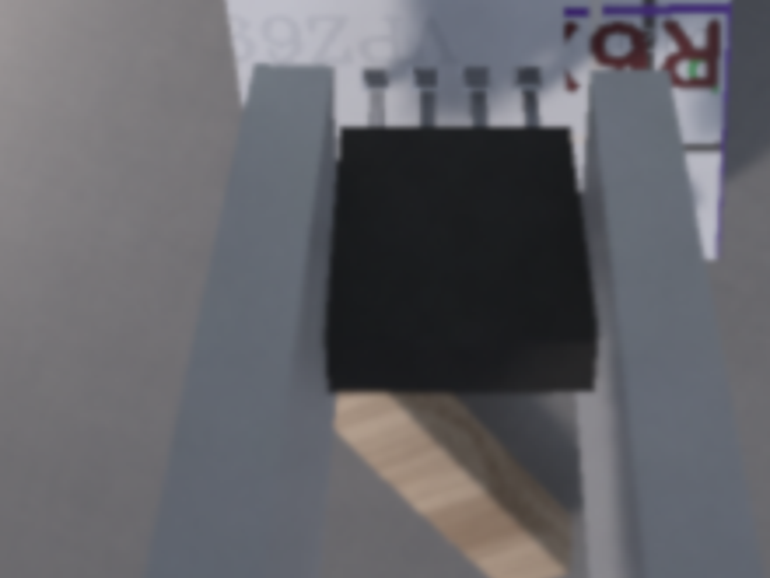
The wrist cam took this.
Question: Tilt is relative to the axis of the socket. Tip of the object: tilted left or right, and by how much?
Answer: Left by 4°
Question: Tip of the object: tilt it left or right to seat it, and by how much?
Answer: Right by 4°
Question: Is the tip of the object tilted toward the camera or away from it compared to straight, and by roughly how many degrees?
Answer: Away from the camera, 3°
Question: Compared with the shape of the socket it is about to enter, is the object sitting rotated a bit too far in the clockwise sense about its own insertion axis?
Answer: Yes
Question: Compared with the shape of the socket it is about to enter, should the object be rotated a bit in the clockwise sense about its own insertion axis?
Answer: No
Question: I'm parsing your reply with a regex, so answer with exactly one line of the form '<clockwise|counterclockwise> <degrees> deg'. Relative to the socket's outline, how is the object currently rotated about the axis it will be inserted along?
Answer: clockwise 4 deg
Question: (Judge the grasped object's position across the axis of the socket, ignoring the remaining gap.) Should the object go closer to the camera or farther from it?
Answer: Closer
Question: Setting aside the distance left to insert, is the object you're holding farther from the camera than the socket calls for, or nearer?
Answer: Farther
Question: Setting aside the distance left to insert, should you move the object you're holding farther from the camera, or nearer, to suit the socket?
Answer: Nearer
